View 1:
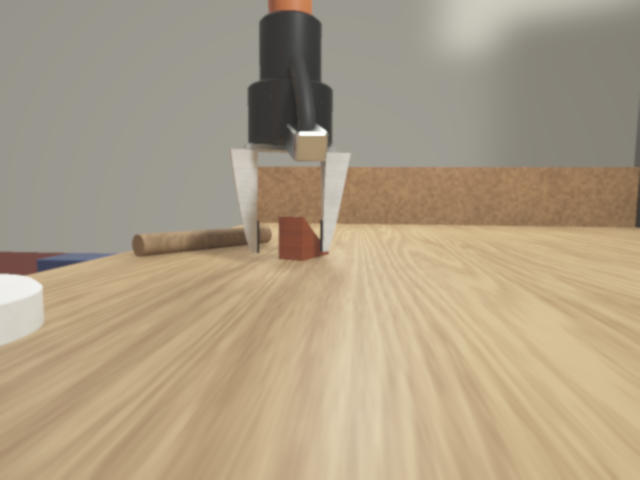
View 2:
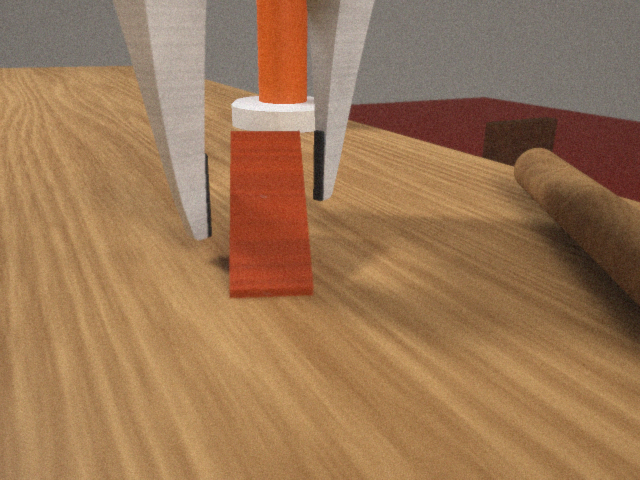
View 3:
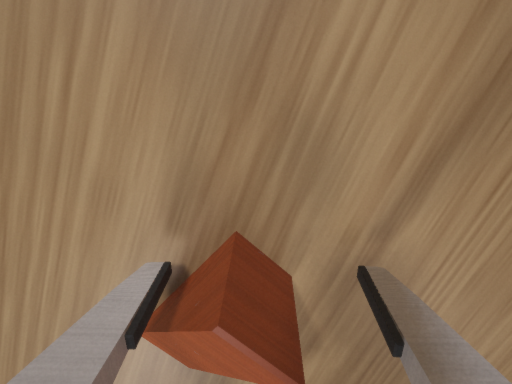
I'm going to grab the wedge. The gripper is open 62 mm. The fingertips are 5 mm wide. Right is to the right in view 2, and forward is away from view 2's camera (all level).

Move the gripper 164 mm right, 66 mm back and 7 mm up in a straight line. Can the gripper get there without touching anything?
No
